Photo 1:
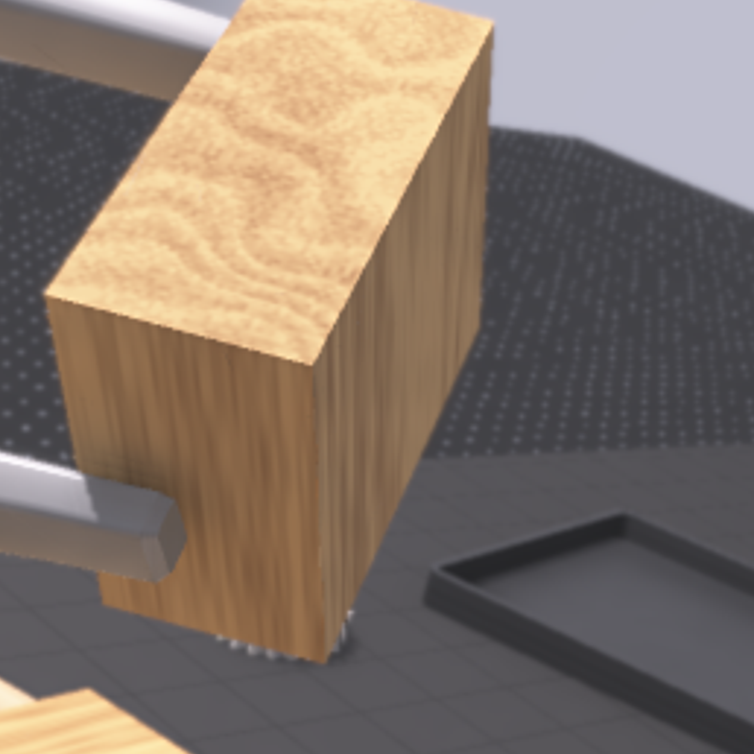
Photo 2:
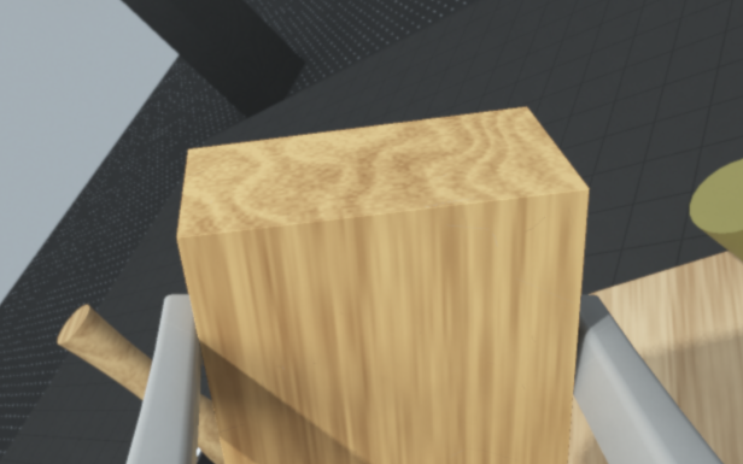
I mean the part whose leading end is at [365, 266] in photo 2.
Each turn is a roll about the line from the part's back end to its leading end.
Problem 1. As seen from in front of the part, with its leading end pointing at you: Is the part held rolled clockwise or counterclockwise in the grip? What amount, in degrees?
clockwise, 8.3°
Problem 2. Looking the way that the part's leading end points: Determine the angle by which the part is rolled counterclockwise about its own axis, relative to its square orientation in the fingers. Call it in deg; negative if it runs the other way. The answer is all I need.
8.3
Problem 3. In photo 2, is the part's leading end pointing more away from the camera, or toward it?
away
